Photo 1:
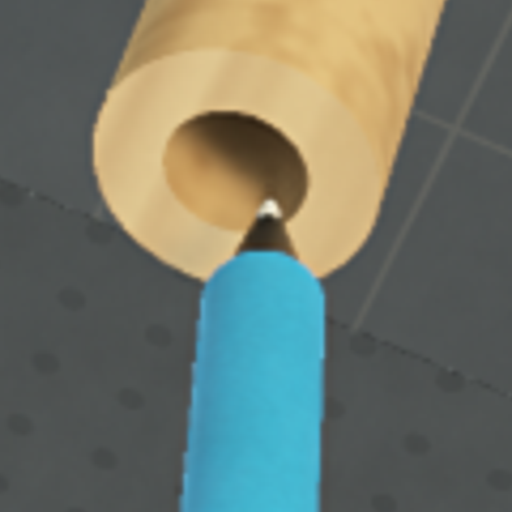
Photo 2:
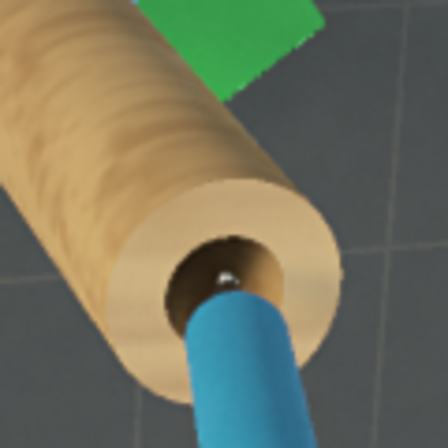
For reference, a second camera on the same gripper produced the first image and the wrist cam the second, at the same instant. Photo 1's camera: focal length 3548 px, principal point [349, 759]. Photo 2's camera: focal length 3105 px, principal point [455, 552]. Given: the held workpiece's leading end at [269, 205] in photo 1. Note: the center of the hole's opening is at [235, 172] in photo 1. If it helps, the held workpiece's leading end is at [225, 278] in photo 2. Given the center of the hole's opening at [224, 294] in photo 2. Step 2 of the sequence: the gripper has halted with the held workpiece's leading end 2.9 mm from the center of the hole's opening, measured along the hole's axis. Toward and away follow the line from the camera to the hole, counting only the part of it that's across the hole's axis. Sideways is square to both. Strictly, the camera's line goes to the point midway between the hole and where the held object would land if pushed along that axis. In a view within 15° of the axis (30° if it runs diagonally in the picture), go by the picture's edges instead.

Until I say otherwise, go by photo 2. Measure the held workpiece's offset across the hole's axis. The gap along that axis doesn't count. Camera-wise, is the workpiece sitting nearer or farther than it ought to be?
nearer
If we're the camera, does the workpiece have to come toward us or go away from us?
away from us
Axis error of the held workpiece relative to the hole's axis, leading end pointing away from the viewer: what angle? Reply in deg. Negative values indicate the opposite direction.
14
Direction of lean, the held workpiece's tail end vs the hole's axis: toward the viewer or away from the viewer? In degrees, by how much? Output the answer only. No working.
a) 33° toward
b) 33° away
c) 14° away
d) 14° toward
d
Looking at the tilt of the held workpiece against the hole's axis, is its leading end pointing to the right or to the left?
Right
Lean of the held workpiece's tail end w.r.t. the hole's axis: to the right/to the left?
Left
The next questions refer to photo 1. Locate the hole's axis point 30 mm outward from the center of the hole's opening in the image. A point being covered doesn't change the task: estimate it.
[120, 488]
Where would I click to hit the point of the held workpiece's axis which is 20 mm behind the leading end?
[259, 357]
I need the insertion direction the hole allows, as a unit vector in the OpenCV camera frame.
[0.20, -0.71, 0.68]
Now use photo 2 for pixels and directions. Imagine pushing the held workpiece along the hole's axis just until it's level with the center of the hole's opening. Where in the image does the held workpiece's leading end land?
[213, 263]
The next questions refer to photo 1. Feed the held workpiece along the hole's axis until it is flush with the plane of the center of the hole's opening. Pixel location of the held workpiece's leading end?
[279, 177]
